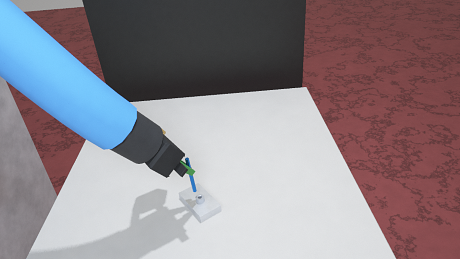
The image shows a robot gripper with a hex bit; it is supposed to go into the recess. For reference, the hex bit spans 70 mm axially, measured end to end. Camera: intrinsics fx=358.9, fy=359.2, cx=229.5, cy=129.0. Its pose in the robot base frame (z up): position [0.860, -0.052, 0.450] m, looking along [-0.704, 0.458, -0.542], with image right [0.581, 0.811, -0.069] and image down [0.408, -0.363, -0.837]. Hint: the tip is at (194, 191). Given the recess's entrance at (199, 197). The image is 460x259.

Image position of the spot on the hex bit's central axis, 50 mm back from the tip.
(189, 168)
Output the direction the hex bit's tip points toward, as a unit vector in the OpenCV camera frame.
[0.13, 0.85, 0.52]
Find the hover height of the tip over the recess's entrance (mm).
12 mm
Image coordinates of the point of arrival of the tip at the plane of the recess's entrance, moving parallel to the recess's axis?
(195, 196)
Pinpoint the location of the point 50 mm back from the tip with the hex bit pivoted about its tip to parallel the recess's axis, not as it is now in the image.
(191, 168)
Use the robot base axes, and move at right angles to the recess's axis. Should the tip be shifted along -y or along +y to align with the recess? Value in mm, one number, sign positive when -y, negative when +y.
-5
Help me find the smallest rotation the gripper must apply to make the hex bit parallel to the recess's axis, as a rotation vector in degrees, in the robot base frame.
[-2, 3, 0]
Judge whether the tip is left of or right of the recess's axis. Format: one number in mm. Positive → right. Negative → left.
-7
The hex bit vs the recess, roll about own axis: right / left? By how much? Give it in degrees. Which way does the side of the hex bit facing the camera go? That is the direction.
Hard to tell from this view: probably between 14.0° left and 74.0° right. A closer look or another angle would help.
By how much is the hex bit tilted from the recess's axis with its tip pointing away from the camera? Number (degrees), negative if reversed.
-2.1
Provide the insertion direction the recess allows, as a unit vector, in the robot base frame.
[0.00, 0.00, -1.00]
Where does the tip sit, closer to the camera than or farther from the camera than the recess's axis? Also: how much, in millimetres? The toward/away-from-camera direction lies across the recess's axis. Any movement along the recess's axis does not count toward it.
Hard to tell from this view: somewhere between 6 mm closer and 5 mm farther. A closer look or another angle would help.
